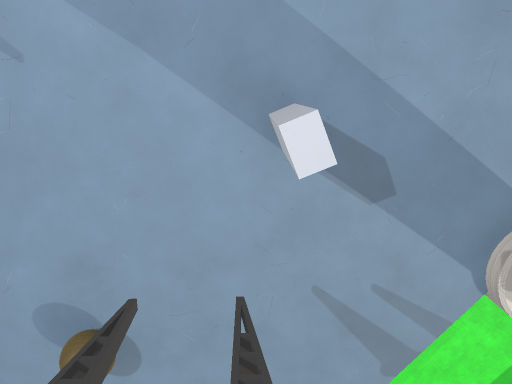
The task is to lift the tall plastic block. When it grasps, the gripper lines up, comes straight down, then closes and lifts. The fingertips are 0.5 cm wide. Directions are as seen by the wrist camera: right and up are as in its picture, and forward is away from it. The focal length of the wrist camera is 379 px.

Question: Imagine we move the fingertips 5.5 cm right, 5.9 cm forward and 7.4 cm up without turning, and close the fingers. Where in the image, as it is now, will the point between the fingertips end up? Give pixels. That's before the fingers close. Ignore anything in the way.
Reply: [304, 139]

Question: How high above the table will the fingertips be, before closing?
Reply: 7.4 cm

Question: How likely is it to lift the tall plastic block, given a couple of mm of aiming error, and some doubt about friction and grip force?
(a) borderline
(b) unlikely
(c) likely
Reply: c
